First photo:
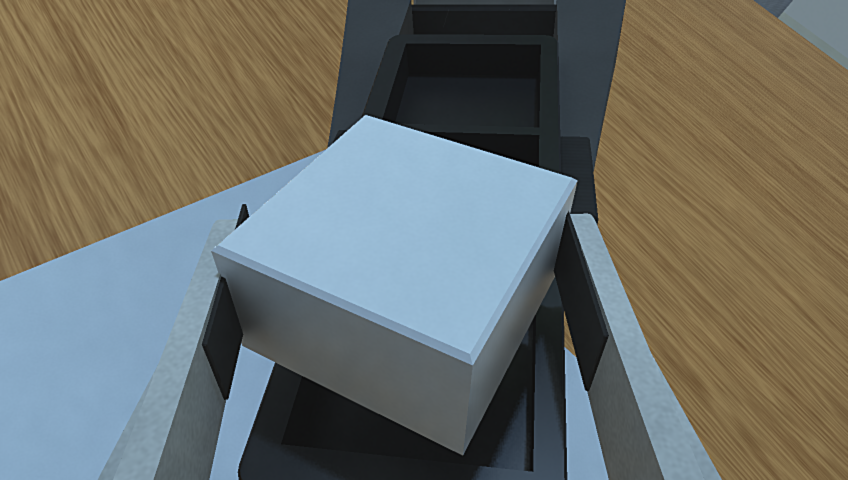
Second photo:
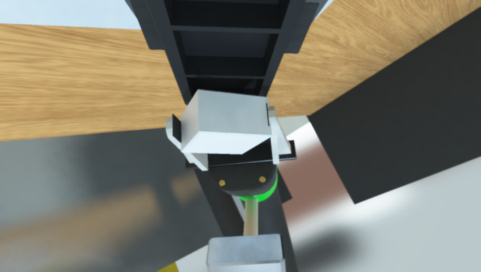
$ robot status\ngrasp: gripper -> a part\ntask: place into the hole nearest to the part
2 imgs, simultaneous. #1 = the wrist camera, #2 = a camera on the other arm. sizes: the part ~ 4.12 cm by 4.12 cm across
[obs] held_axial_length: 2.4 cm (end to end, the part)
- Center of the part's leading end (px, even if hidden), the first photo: (408, 311)
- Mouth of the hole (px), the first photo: (421, 348)
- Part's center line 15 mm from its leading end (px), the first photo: (407, 251)
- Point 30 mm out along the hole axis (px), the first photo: (407, 241)
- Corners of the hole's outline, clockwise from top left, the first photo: (339, 257), (536, 269), (533, 471), (280, 444)
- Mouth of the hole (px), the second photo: (225, 91)
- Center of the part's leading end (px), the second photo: (221, 106)
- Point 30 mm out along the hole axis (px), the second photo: (224, 139)
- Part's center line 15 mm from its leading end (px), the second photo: (223, 130)
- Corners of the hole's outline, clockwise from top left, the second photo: (185, 77), (264, 78), (256, 103), (193, 102)
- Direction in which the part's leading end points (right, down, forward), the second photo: [-0.07, -0.96, 0.28]
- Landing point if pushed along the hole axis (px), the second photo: (222, 91)
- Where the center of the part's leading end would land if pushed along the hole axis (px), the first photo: (412, 341)
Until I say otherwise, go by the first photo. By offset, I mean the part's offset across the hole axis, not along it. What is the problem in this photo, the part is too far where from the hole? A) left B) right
A
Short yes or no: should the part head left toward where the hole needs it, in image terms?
No
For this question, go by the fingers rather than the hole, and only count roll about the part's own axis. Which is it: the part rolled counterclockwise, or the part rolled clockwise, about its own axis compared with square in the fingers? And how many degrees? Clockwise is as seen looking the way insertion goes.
30° clockwise
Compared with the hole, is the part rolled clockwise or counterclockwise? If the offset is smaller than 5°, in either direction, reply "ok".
Clockwise
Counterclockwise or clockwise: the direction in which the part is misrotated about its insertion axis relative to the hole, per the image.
clockwise
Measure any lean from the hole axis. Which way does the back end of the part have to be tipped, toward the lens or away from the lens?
Toward the lens
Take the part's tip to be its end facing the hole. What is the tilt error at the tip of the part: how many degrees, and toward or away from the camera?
3° toward the camera
